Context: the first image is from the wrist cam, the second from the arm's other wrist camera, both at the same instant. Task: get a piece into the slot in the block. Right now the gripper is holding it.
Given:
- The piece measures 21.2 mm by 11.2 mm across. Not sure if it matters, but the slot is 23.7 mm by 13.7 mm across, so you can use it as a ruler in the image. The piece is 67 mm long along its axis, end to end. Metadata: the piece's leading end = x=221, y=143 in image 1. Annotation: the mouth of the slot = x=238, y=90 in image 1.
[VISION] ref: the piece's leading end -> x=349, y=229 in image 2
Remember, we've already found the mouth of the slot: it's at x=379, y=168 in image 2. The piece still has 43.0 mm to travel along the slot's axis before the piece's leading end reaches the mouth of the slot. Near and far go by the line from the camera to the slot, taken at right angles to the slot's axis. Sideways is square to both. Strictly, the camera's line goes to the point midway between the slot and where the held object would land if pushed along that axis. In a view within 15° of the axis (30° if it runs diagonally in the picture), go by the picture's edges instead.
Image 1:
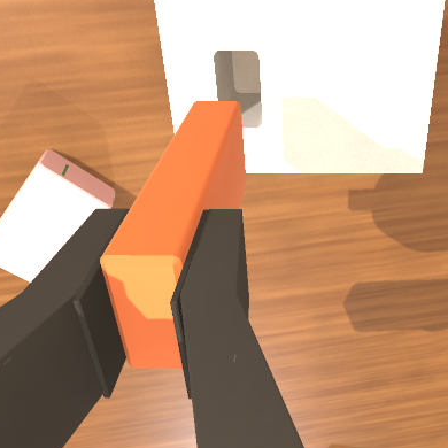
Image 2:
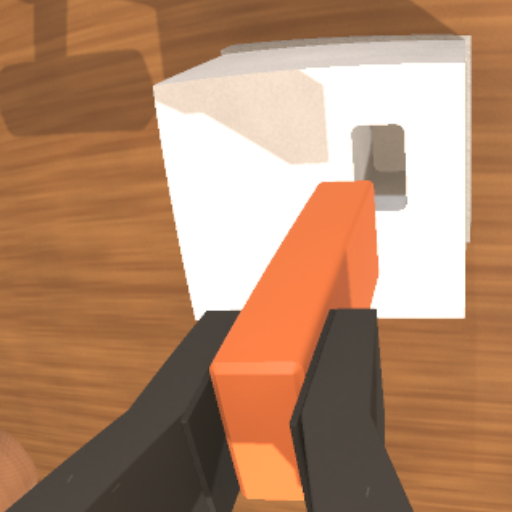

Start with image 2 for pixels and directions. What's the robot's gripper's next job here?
It's lined up and straight, so push it straight in.

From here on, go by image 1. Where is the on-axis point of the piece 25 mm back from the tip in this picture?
x=203, y=189

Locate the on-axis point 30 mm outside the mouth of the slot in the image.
x=225, y=124

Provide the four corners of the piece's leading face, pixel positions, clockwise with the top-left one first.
x=197, y=104, x=237, y=104, x=243, y=179, x=207, y=179

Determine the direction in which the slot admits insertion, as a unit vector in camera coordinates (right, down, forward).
[0.03, -0.58, 0.81]

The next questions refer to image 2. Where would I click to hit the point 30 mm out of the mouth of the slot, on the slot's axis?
x=363, y=207

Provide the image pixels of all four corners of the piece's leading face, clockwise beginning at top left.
x=323, y=185, x=369, y=183, x=374, y=271, x=331, y=272

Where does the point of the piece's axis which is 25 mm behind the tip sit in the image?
x=327, y=283

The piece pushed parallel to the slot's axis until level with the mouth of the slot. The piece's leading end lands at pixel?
x=376, y=168

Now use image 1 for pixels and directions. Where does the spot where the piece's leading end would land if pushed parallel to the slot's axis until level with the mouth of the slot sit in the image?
x=241, y=90

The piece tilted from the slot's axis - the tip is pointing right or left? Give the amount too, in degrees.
0°
